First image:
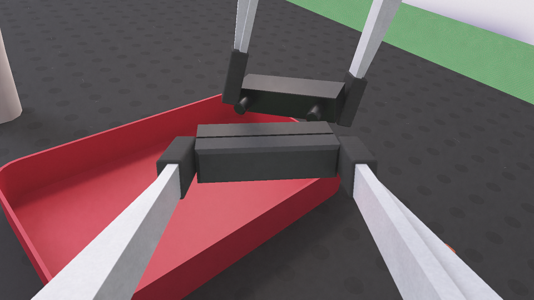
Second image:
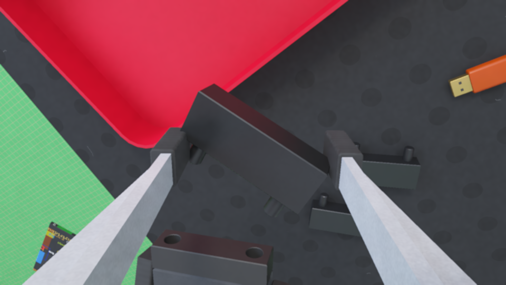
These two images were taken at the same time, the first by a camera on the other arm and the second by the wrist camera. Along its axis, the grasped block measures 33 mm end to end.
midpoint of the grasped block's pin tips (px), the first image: x=274, y=114
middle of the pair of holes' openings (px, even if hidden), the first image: x=262, y=137
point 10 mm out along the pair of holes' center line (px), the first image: x=260, y=128
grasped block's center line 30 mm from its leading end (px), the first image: x=293, y=91
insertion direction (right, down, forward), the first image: [0.11, 0.47, -0.88]
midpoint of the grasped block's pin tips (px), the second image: x=231, y=185
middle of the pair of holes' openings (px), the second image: x=212, y=245
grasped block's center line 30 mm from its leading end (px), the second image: x=264, y=131
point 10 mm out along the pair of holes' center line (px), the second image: x=211, y=226
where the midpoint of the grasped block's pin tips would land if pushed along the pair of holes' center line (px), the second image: x=231, y=246
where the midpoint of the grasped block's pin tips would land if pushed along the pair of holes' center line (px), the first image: x=282, y=140

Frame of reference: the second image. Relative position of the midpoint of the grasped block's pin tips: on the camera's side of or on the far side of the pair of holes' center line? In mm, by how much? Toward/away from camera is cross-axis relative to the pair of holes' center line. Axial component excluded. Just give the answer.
camera's side, 1.2 mm

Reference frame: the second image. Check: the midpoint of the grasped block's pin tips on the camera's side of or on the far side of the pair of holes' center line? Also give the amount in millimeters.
camera's side, 1.2 mm

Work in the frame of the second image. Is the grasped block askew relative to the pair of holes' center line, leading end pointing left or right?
left

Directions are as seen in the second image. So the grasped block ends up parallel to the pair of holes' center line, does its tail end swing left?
yes

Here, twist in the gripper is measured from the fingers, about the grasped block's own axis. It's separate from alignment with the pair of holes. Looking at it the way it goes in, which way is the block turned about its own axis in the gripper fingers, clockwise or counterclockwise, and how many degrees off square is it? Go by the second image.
20° clockwise

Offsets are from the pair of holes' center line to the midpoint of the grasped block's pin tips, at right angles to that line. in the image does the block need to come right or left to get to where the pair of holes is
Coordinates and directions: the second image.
left

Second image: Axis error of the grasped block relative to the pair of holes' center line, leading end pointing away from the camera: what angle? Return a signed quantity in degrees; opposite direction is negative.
16

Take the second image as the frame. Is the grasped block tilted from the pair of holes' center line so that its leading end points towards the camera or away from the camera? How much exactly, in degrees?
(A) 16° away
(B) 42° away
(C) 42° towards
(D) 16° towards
A

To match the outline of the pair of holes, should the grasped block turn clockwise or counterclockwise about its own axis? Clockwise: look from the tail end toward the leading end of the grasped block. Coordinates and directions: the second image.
counterclockwise

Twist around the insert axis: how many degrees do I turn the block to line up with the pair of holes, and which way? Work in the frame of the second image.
4°, counterclockwise

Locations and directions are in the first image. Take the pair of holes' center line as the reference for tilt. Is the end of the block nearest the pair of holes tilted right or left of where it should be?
left

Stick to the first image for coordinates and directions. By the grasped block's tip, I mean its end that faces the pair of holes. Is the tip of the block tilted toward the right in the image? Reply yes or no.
no
